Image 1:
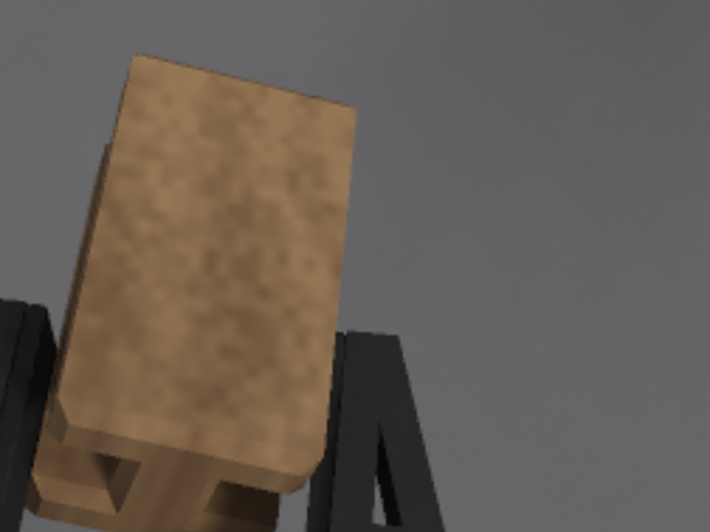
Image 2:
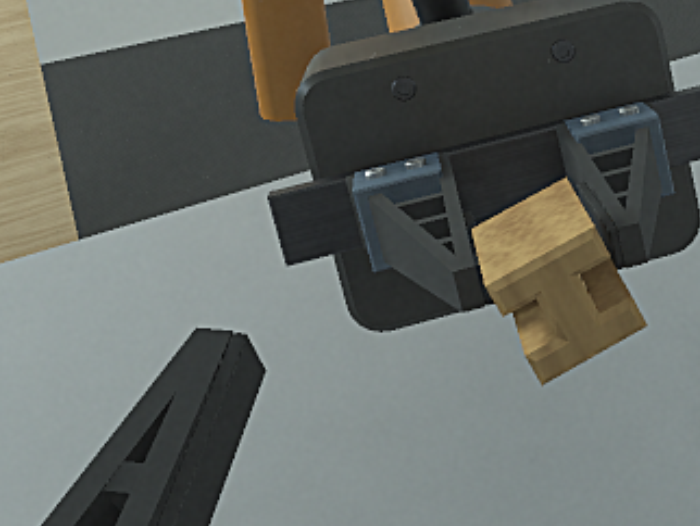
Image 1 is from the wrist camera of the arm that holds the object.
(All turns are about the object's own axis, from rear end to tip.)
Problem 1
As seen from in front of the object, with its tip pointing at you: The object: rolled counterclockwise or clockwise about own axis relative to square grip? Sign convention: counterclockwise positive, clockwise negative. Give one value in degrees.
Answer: 15
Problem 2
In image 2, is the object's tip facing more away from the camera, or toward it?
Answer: toward
